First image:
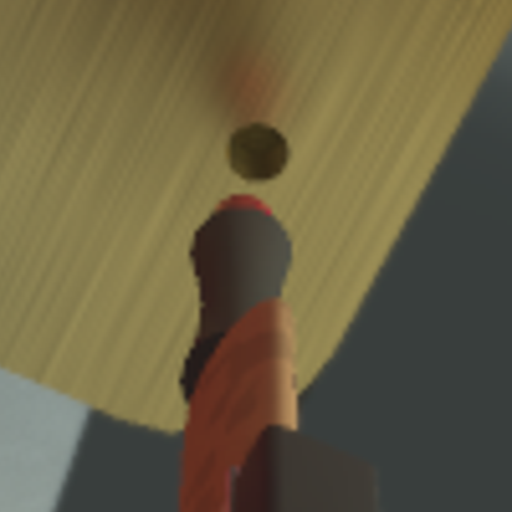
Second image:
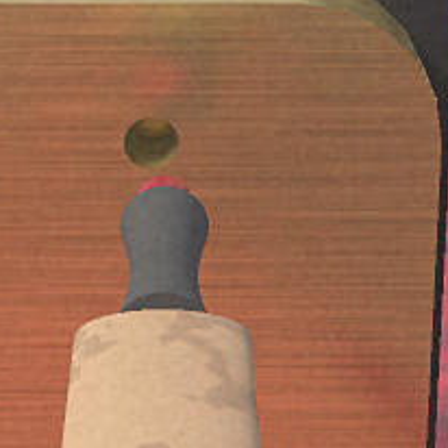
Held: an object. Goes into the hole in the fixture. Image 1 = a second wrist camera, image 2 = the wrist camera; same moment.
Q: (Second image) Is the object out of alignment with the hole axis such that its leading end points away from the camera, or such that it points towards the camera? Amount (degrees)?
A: 0°

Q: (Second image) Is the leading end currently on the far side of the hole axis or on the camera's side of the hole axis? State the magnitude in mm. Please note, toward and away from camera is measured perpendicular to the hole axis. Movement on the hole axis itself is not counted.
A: 0.5 mm to the far side
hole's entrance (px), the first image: (257, 153)
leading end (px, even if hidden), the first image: (242, 216)
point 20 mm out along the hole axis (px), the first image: (257, 280)
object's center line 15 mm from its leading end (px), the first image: (239, 323)
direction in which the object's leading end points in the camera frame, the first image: [0.00, -0.34, 0.94]
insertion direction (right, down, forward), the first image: [0.00, -0.34, 0.94]
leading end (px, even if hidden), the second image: (165, 195)
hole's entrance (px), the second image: (151, 143)
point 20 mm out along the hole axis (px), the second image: (145, 255)
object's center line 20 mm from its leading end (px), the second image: (163, 324)
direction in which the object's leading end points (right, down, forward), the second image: [-0.01, -0.34, 0.94]
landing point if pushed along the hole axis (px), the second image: (166, 149)
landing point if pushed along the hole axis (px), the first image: (242, 164)

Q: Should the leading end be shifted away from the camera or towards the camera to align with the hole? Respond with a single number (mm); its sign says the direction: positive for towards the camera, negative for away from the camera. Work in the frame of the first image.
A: 0.8

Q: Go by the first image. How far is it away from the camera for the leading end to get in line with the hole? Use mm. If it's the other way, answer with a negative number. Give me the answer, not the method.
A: -0.8
